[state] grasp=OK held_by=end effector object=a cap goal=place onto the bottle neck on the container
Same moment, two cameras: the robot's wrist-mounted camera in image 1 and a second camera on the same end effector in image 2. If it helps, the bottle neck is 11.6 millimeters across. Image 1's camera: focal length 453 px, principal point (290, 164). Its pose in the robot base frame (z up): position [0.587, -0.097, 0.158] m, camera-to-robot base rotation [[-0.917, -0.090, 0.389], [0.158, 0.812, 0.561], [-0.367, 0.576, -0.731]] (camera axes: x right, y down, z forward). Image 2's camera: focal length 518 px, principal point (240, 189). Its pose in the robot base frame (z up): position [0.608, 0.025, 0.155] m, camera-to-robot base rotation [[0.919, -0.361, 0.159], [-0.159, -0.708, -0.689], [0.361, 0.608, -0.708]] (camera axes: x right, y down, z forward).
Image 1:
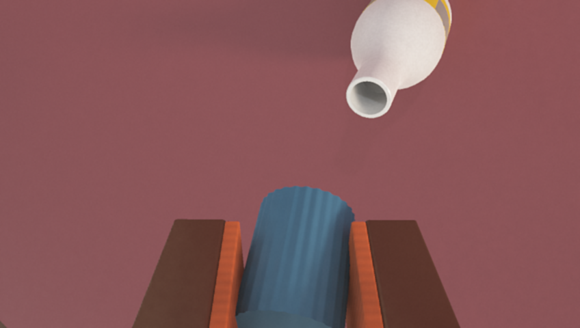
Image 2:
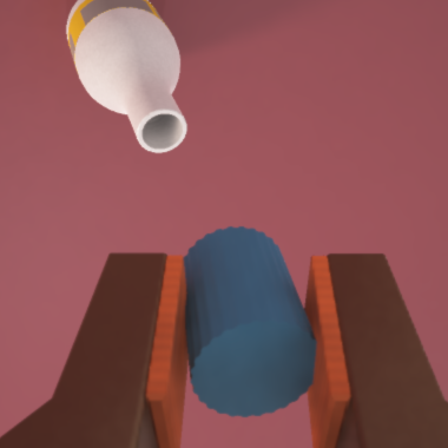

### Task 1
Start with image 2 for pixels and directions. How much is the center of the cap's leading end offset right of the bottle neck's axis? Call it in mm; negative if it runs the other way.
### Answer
0

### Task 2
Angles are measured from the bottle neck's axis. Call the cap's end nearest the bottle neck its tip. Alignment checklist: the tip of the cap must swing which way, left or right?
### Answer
left

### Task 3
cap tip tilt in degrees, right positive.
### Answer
7.5

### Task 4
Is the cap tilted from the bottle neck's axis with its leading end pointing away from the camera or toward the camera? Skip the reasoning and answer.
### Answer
Away

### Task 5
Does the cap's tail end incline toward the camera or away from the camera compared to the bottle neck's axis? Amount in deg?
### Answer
Toward, 15.1°

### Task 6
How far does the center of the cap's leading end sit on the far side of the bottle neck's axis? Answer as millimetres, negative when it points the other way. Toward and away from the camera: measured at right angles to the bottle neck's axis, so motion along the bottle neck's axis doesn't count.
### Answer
0
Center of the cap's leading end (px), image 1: (307, 214)
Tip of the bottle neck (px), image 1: (368, 98)
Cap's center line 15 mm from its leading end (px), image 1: (293, 292)
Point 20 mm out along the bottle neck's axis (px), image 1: (346, 141)
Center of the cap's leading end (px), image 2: (232, 270)
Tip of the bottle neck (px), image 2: (162, 131)
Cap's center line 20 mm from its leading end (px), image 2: (254, 361)
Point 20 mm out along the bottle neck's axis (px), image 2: (188, 184)
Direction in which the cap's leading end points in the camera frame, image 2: [-0.16, -0.47, 0.87]
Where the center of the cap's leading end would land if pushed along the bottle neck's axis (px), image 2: (164, 129)
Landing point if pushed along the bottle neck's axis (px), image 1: (366, 99)
